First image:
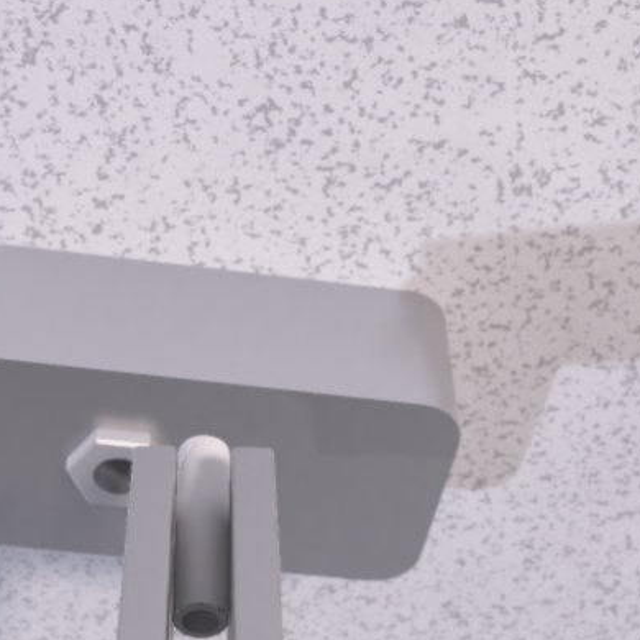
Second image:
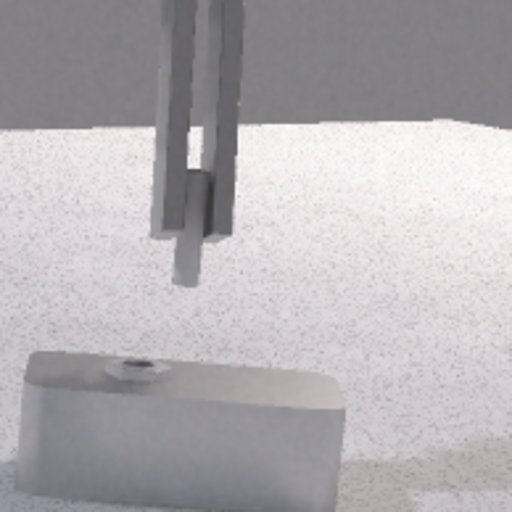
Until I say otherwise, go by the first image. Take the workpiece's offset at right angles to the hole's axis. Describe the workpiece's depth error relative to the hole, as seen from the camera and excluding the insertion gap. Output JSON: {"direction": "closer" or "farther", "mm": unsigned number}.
{"direction": "closer", "mm": 19.8}
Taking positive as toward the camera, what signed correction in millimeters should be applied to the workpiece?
-19.8 mm
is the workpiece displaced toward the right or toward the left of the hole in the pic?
toward the right
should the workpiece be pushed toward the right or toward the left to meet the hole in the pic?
toward the left
